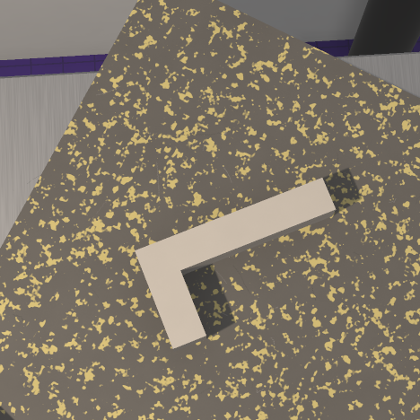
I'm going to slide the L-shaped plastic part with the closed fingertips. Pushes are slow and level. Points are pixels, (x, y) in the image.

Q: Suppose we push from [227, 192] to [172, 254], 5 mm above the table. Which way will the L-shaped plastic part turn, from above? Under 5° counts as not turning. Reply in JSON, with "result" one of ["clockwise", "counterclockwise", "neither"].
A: {"result": "counterclockwise"}
